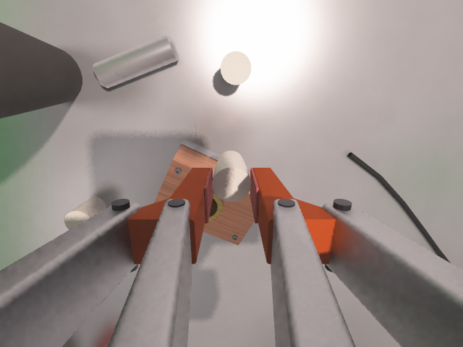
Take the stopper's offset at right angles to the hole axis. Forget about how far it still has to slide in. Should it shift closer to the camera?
No
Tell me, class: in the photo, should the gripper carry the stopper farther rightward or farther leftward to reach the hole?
It should carry it farther leftward.
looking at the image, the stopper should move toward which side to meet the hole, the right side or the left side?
the left side
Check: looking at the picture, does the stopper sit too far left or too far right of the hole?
Too far right
